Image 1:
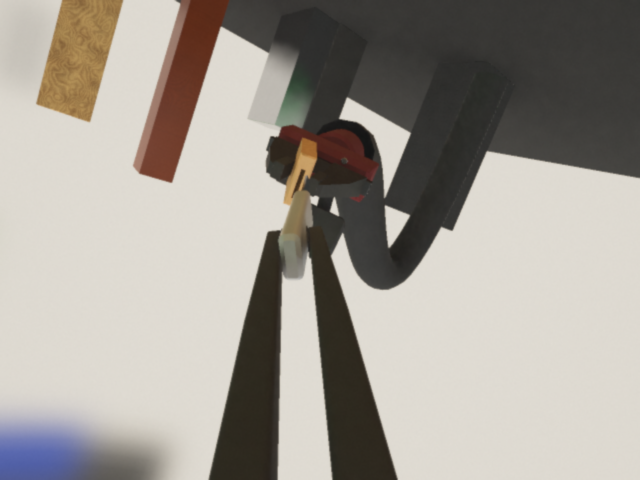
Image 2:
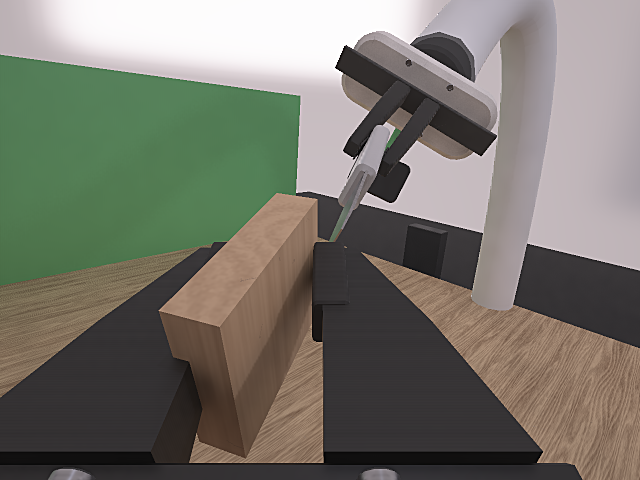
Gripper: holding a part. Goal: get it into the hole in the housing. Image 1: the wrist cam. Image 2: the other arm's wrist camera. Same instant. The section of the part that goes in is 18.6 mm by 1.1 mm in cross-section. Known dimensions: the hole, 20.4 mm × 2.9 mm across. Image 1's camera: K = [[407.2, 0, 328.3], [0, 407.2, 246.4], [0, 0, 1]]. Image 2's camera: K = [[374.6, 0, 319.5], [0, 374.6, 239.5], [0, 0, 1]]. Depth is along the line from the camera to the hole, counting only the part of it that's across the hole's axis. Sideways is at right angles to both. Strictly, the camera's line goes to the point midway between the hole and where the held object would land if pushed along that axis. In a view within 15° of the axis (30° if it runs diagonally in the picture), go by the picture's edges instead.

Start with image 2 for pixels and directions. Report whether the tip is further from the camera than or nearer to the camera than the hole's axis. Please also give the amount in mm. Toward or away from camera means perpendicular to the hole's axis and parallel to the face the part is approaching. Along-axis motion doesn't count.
further, 3 mm
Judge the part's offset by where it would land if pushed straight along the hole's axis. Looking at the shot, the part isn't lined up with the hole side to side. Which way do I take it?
Left
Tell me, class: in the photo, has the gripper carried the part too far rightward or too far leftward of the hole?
It has carried it too far rightward.
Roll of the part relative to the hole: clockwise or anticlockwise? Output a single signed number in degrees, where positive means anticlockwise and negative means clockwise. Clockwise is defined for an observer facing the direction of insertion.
25
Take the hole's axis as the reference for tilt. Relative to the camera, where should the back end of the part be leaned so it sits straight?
Toward the camera
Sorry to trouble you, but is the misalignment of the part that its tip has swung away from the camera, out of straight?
No
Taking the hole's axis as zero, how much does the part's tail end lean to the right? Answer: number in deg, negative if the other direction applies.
-4
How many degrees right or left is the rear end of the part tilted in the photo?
4° left.
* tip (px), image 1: (309, 186)
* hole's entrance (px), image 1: (298, 184)
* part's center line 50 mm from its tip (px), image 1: (301, 216)
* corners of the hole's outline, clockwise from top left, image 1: (301, 168), (305, 170), (295, 199), (291, 197)
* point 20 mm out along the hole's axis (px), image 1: (297, 194)
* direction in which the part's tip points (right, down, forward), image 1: [0.03, -0.43, 0.90]
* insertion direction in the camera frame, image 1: [-0.04, -0.45, 0.89]
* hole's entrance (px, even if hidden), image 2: (299, 249)
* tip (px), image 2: (334, 241)
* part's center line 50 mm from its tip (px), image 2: (360, 178)
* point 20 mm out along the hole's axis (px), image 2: (322, 215)
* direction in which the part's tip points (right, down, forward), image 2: [-0.25, 0.52, -0.82]
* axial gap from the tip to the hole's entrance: 15 mm
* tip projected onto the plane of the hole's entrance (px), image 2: (318, 269)
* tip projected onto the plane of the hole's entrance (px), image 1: (309, 179)
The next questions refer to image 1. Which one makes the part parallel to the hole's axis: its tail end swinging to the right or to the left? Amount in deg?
right, 4 degrees
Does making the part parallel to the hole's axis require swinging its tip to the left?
yes
